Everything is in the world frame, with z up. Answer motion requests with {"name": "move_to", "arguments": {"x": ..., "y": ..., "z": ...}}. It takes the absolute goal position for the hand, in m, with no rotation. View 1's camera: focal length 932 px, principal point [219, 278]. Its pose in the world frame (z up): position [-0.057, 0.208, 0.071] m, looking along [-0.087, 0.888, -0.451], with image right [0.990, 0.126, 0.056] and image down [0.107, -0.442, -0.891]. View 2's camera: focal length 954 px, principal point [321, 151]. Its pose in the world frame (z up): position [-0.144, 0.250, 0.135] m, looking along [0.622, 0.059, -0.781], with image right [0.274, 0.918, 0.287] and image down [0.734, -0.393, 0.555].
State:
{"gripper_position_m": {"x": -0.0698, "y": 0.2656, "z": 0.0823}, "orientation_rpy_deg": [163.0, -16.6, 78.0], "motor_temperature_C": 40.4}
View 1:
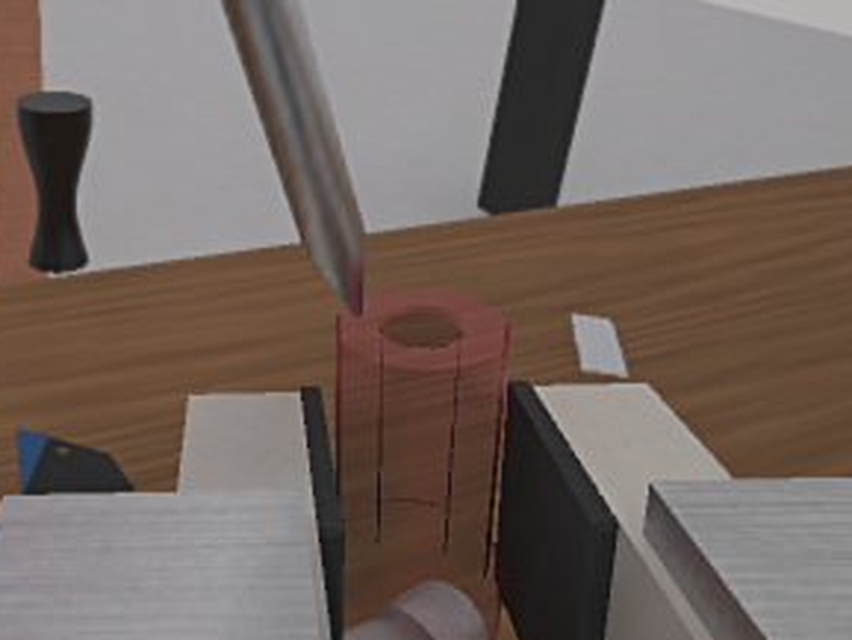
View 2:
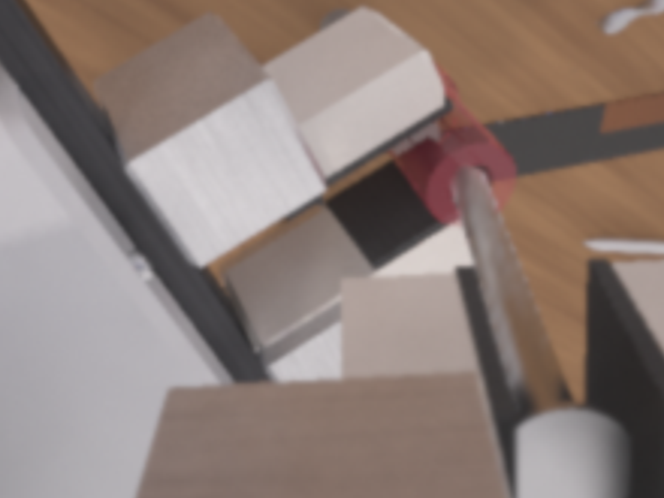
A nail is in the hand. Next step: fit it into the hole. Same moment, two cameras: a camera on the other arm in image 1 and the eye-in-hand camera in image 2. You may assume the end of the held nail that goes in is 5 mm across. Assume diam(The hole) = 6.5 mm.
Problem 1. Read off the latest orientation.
[163.0, -16.6, 78.0]
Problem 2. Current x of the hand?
-0.0698 m
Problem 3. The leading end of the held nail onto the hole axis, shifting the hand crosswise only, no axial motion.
{"name": "move_to", "arguments": {"x": -0.0646, "y": 0.2665, "z": 0.0829}}
